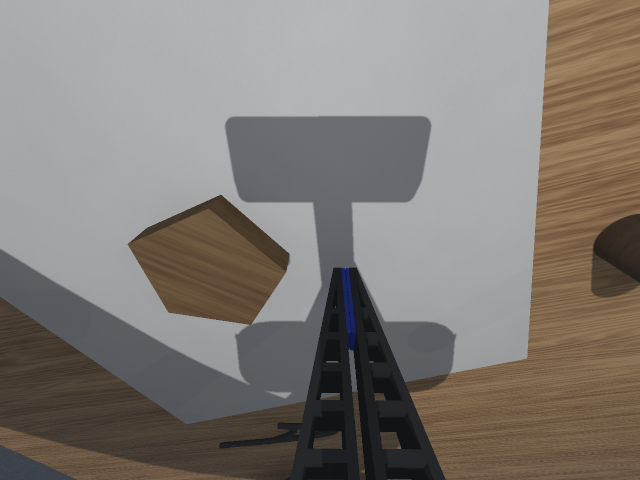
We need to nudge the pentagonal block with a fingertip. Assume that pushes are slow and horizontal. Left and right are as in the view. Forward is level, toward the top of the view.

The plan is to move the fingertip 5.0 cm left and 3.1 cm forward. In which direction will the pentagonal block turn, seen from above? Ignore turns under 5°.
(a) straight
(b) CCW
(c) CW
b
